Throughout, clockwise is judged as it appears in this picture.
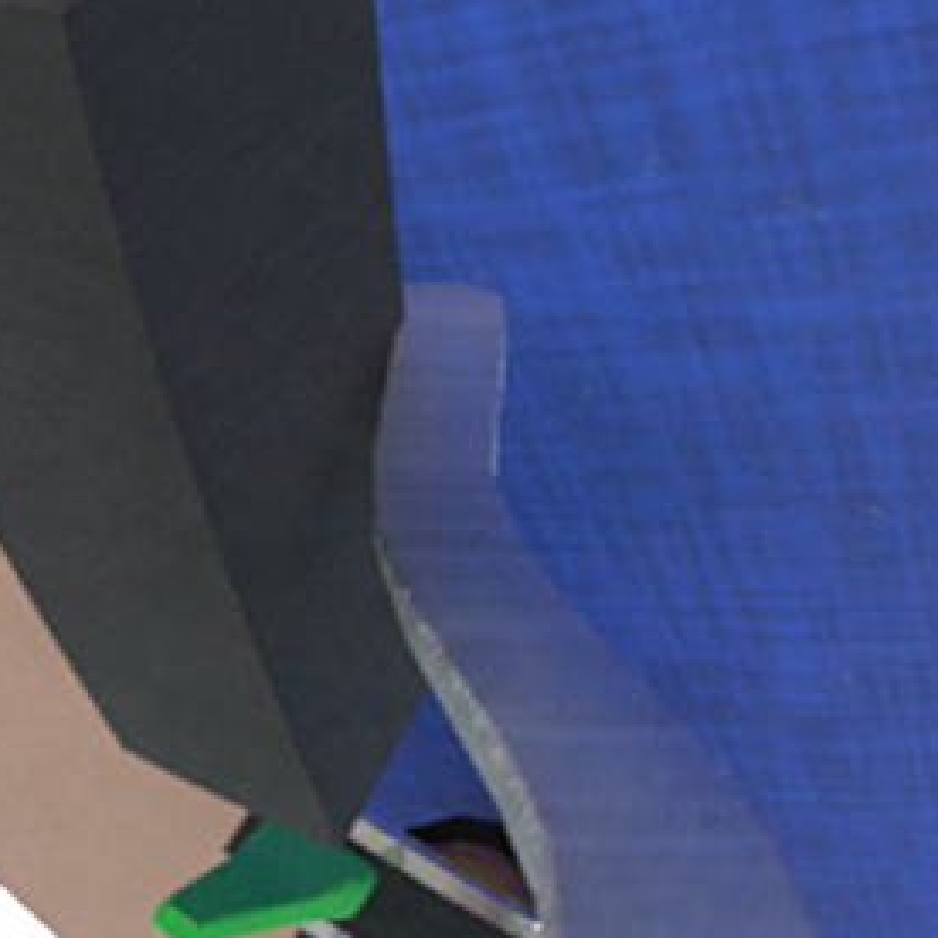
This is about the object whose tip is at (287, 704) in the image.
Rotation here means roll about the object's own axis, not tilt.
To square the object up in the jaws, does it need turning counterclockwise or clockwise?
counterclockwise
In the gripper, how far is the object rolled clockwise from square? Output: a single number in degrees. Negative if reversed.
19.6
